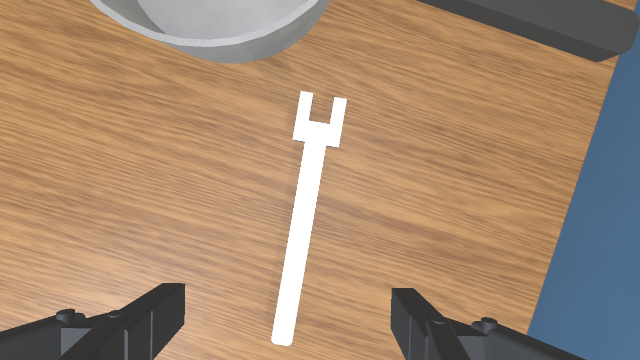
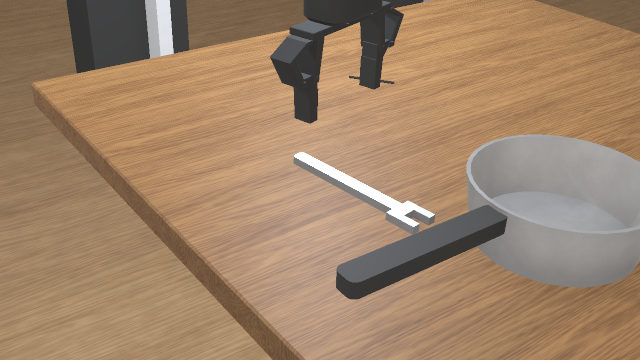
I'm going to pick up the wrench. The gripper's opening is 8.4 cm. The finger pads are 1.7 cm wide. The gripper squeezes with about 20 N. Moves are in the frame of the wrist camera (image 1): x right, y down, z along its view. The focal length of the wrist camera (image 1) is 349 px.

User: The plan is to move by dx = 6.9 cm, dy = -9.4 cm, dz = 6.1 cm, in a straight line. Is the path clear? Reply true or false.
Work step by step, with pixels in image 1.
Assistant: Path of the gripper's tip: (288, 305) to (416, 107)
Height above the table: 8.1 cm to 1.9 cm
Nothing is in the way.
Answer: true

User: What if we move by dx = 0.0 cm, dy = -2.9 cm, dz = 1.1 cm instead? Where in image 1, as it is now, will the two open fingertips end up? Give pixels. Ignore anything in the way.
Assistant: (194, 229) and (385, 233)

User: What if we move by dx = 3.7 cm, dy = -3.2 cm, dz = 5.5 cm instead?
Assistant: (287, 212) and (435, 215)

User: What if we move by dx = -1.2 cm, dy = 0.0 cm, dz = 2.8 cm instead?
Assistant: (183, 283) and (355, 286)

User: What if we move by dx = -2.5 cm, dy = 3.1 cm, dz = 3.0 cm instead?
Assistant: (158, 345) and (328, 349)

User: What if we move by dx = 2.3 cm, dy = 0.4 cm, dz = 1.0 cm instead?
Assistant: (245, 305) and (438, 309)

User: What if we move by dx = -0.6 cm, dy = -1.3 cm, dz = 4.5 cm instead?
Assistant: (206, 248) and (363, 252)

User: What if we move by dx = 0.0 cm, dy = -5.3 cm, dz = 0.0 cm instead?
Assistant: (185, 173) and (390, 179)
